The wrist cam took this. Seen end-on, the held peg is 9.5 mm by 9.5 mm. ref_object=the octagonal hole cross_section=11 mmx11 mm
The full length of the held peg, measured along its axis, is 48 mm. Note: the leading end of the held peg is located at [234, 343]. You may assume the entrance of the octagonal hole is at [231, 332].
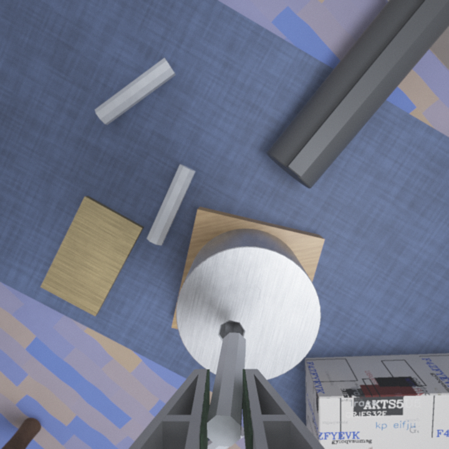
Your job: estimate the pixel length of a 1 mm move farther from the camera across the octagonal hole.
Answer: 2.0
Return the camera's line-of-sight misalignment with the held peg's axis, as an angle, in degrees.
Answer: 28.6 degrees
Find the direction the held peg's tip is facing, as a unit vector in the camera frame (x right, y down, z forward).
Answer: [0.09, -0.17, 0.98]
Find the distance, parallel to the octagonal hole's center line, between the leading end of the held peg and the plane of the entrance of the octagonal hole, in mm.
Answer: 19.5 mm
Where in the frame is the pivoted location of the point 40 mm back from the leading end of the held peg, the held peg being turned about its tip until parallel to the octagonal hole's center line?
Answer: [233, 412]
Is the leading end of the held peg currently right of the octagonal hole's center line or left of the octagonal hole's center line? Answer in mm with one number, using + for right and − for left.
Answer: +1.4
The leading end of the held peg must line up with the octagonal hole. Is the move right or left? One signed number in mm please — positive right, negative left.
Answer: -1.4
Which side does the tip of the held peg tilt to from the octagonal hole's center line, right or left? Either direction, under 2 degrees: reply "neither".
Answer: right
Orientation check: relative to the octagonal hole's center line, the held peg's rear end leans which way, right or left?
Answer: left
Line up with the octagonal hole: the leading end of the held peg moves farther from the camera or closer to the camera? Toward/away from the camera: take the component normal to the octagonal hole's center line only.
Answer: farther
